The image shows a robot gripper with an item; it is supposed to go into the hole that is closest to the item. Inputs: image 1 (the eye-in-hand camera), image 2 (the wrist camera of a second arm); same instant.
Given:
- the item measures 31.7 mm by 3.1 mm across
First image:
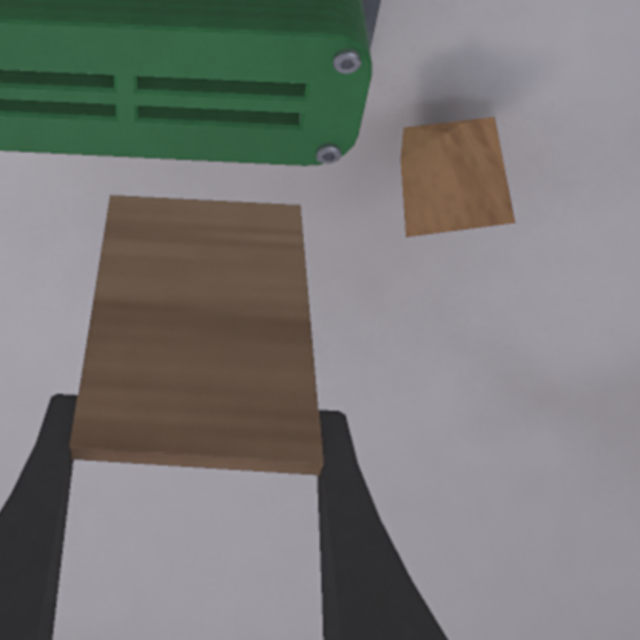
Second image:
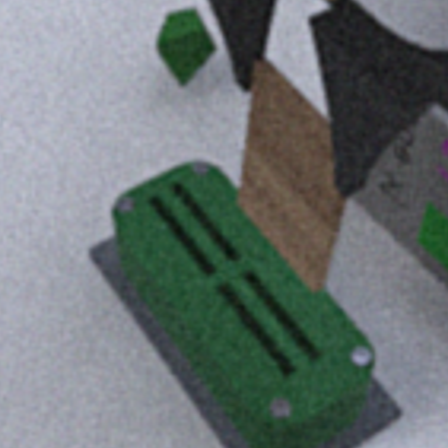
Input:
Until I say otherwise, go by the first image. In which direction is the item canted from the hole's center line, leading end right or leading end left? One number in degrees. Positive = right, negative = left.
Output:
0

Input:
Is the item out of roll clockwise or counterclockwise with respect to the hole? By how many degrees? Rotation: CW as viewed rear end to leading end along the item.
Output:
0 degrees

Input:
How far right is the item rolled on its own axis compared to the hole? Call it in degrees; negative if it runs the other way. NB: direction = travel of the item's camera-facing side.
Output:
0

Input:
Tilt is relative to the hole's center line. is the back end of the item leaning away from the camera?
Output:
no

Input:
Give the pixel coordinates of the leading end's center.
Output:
x=204, y=205

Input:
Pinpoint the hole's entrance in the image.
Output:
x=220, y=88

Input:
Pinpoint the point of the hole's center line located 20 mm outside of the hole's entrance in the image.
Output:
x=218, y=168

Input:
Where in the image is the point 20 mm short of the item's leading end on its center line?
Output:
x=201, y=303

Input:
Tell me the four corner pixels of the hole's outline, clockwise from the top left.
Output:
x=136, y=78, x=306, y=86, x=304, y=99, x=136, y=91

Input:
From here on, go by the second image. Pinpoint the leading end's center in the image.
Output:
x=279, y=244

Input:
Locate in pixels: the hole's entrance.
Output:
x=280, y=312

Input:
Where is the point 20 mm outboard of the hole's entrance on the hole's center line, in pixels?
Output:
x=283, y=269

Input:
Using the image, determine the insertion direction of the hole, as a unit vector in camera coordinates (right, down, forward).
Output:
[-0.03, 0.59, 0.80]

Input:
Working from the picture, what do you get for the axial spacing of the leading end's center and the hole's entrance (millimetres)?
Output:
28

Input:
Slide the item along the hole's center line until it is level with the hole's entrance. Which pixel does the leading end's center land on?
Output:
x=275, y=307

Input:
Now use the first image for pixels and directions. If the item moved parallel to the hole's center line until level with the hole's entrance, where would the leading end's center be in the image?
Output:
x=209, y=88
